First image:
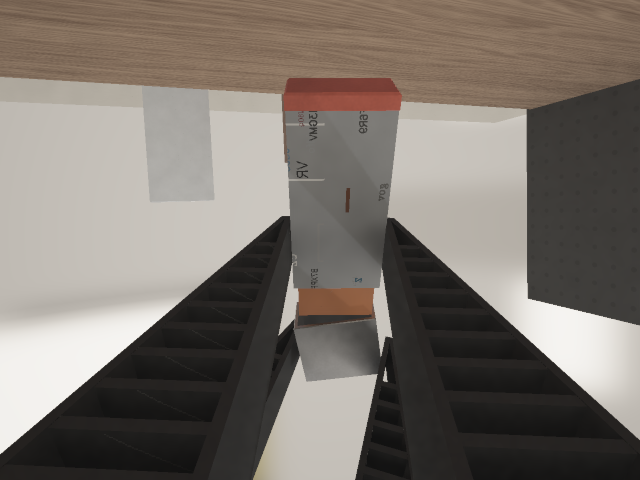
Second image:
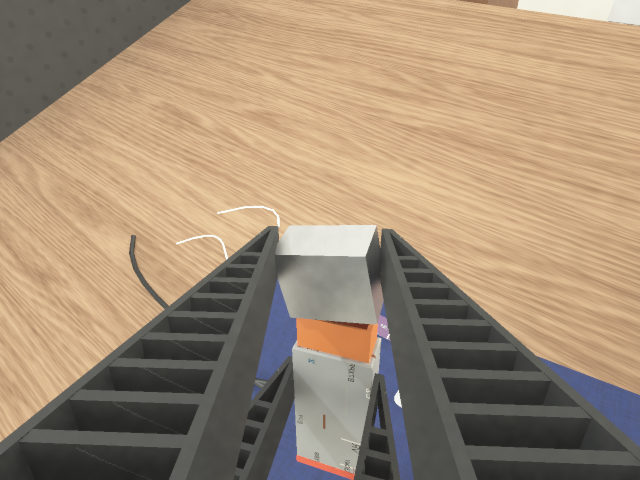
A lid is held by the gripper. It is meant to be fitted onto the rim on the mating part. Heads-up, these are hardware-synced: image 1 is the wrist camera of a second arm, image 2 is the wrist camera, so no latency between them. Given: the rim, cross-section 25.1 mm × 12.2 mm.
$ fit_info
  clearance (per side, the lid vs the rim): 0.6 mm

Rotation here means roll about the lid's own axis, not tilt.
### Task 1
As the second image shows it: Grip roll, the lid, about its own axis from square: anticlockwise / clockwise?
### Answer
Clockwise
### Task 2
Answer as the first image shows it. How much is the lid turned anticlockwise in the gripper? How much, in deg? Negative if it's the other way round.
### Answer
16
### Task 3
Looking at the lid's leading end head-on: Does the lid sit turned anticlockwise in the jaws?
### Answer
Yes
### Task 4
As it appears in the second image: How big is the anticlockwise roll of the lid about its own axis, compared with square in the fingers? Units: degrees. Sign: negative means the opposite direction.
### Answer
-16
